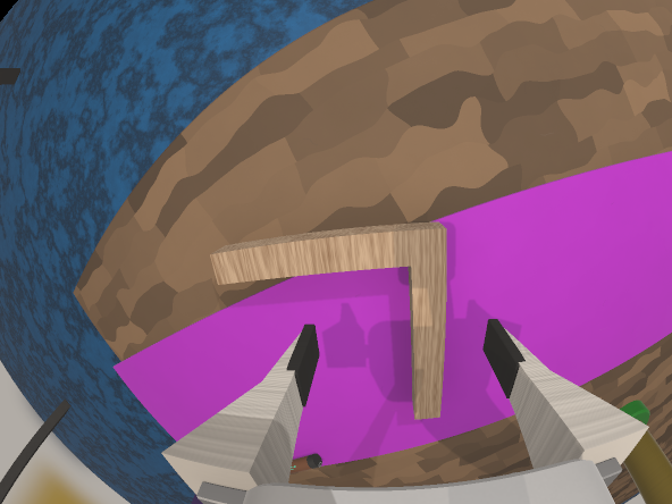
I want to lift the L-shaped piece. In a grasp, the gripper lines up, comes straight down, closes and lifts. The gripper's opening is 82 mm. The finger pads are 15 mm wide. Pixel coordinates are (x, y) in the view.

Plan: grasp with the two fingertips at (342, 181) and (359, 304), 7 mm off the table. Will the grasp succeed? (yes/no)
yes
